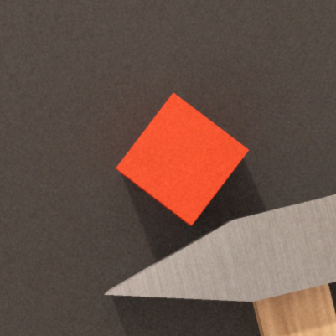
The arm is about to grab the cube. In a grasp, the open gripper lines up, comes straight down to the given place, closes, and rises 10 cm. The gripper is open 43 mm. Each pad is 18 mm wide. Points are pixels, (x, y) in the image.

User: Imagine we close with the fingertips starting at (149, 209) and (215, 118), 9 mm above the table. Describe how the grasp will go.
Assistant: It's held firmly, and lifts cleanly.
